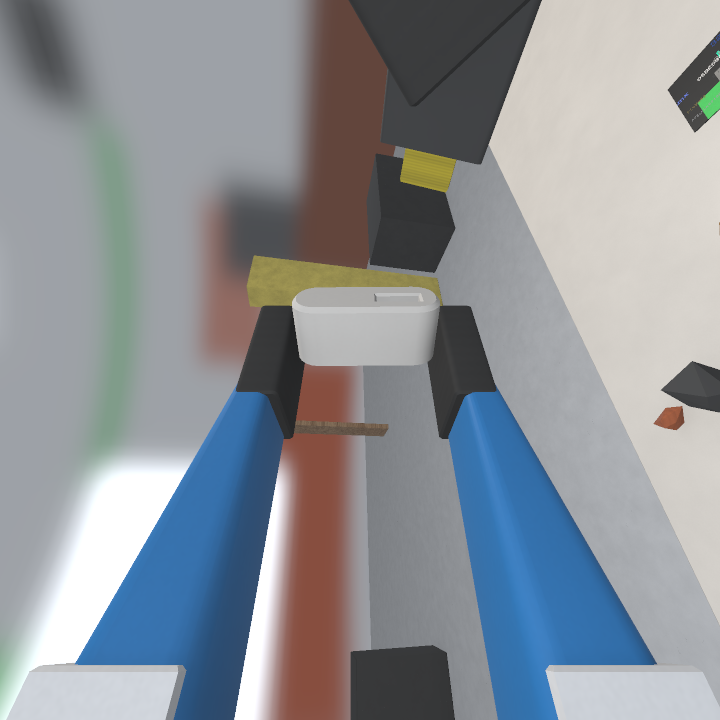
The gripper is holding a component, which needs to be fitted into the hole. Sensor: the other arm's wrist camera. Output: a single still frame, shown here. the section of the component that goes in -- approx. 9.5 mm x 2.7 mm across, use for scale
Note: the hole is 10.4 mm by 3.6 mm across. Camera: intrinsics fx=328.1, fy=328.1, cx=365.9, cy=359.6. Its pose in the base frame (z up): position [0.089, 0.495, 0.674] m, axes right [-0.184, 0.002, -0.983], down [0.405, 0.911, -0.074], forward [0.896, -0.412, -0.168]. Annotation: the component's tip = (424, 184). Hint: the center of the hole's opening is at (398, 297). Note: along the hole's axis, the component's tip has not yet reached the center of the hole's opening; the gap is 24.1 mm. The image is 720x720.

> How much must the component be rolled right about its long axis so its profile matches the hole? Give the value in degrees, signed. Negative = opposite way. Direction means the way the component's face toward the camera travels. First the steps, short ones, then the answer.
Across its tip, its midline runs from (402, 179) to (446, 190)
Matched to the hole, that would run from (401, 181) to (446, 187)
So it's rolled about 17° left
So: 17

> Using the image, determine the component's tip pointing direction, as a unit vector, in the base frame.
[0.95, 0.31, -0.05]

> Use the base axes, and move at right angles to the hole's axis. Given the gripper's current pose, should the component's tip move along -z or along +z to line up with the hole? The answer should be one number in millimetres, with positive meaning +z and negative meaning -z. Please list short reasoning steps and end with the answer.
Move right ≈ -3.8 mm, along [-0.25, 0.11, -0.96]
Move to the far side ≈ -0.5 mm, along [0.46, -0.86, -0.22]
z: -3.8 × -0.96 + -0.5 × -0.22 = 3.8 mm
So: 3.8

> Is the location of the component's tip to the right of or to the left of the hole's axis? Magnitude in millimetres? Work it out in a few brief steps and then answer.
Tip at (424, 184), hole at (398, 297)
Gap along the axis ≈ 24.1 mm
Pushed straight in, it lands at (414, 297)
Its miss has a component of 15.8 px right
Scale that way ≈ 4.16 px/mm
Offset = 15.8 / 4.16 = 3.8 mm
So: right, 3.8 mm

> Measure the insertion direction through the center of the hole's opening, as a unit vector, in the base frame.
[0.85, 0.50, -0.16]

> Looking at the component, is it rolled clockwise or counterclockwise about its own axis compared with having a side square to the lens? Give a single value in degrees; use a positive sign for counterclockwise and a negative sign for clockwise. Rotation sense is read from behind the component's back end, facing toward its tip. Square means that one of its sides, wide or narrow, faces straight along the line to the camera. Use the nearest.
-5

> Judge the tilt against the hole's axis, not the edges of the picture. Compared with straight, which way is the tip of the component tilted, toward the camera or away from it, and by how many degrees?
Away from the camera, 11°

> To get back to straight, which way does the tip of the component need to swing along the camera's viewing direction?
Toward the camera

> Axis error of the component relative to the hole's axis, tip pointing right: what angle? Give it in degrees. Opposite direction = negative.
-9

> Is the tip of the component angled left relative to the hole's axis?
yes

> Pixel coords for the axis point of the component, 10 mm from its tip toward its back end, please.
(438, 124)

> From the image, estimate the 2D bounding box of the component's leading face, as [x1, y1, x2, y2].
[400, 177, 447, 192]

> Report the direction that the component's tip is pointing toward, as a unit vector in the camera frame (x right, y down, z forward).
[-0.12, 0.67, 0.73]

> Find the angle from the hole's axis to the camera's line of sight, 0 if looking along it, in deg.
65°

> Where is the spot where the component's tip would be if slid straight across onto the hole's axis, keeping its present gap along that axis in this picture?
(404, 185)

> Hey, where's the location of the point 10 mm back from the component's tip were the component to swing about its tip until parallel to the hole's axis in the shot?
(429, 122)

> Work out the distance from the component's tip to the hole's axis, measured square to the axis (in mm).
3.8 mm
